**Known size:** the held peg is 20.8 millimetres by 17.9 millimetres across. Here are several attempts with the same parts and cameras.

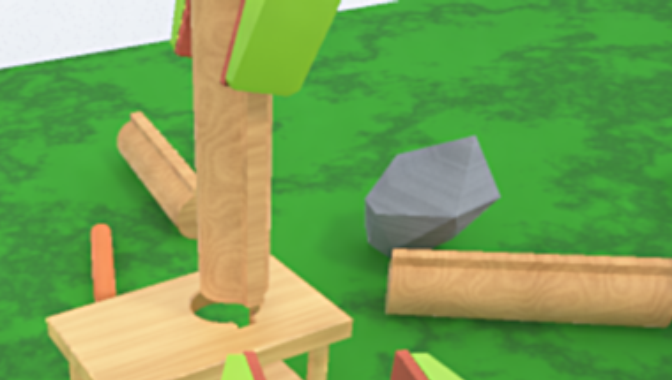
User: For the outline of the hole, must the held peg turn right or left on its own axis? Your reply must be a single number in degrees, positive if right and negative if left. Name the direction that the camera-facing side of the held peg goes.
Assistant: 3
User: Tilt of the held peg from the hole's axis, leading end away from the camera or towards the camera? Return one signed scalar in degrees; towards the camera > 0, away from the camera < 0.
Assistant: 3
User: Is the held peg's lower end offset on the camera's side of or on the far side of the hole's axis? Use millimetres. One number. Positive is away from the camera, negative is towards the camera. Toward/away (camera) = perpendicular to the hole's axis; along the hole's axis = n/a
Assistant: -0.5
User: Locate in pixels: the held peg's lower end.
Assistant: (234, 286)

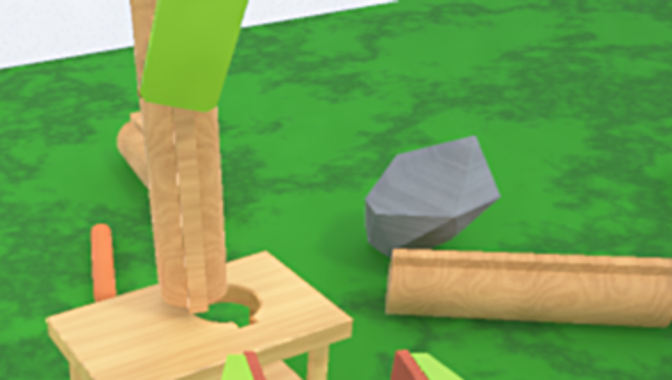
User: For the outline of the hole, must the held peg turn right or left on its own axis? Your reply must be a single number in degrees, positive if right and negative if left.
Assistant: 21
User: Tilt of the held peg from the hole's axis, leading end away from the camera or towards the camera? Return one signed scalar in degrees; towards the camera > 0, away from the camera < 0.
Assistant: 2
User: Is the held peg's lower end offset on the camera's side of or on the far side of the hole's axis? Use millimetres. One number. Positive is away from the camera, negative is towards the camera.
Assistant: 3.0
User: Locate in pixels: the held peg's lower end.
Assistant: (193, 290)

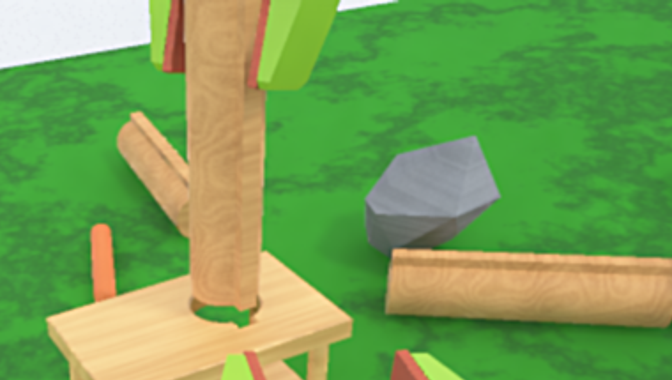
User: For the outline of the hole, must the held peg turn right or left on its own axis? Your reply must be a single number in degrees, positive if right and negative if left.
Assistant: 0
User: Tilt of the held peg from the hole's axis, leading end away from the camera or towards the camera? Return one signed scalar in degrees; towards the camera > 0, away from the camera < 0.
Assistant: 0
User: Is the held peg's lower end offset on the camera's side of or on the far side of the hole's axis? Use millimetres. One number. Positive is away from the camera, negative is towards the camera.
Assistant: 0.0
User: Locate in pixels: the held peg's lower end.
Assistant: (225, 287)

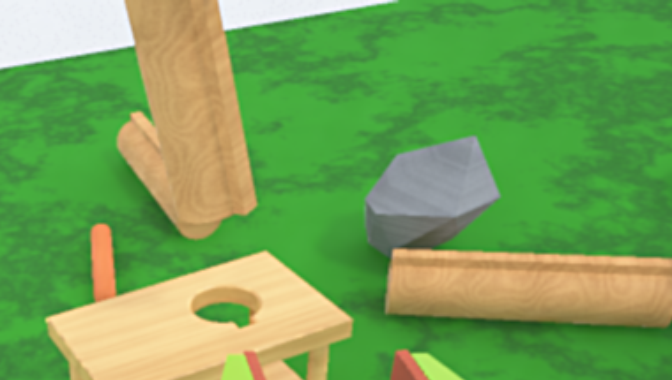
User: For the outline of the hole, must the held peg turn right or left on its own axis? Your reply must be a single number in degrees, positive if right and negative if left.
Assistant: -23
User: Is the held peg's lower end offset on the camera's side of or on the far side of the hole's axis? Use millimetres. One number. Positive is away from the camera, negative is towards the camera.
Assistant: -1.8
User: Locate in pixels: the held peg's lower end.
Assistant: (211, 204)
